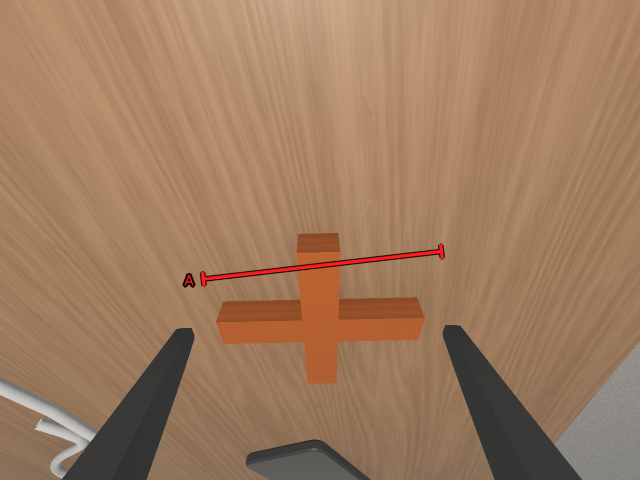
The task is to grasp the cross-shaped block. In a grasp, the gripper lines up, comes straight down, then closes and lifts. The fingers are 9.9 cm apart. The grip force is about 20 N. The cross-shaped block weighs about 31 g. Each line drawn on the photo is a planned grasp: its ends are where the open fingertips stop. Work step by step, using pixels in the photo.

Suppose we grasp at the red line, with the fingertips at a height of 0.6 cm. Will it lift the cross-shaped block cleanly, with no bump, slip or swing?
Open fingertips: (203, 279) and (441, 251)
Way in: clear.
The fingers overlap it by 0.6 cm from their tips.
Width at the pads: 1.6 cm
Once gripped, the pads press on it about 5° from head-on.
Weight: about 31 g
Center of mass: (320, 320), 3.5 cm horizontally from the middle of where it's gripped
The pads can hold that.
Answer: Yes
